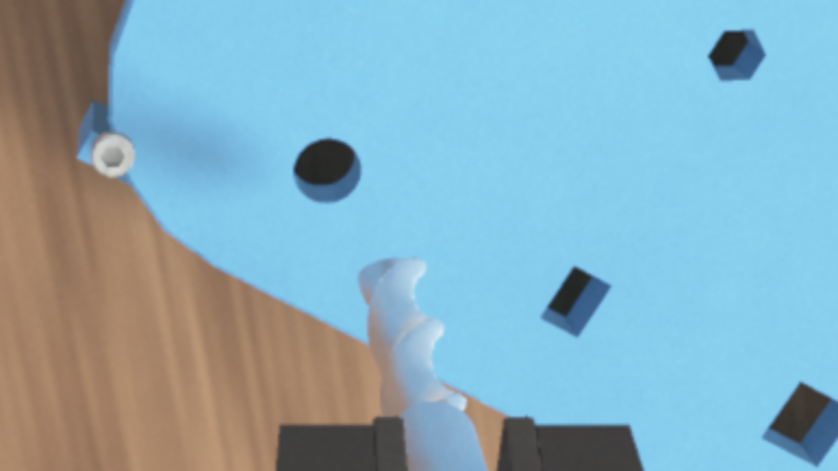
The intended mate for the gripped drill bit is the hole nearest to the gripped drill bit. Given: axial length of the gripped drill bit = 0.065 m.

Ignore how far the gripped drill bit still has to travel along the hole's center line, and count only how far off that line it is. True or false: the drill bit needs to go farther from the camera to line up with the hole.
False
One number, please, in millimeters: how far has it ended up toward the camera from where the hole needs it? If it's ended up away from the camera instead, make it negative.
-5.6 mm
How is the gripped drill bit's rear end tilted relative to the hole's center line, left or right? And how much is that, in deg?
2.3° left
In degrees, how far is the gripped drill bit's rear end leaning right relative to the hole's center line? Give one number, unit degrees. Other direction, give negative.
-2.3
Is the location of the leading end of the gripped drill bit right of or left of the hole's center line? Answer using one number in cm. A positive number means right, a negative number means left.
0.24
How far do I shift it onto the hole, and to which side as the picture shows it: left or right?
2.4 mm to the left
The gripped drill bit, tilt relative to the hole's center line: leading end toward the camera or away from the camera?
away
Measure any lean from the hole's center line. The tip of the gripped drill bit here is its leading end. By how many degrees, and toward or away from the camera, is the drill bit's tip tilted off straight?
3.5 degrees, away from the camera.
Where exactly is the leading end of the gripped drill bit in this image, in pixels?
[391, 272]
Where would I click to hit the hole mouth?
[327, 171]
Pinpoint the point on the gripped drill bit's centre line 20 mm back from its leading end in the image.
[411, 355]
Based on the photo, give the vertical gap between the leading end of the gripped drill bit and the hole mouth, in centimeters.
1.50
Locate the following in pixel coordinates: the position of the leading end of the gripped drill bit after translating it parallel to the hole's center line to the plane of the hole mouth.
[370, 215]
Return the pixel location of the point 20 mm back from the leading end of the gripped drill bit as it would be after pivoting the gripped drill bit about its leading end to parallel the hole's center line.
[426, 366]
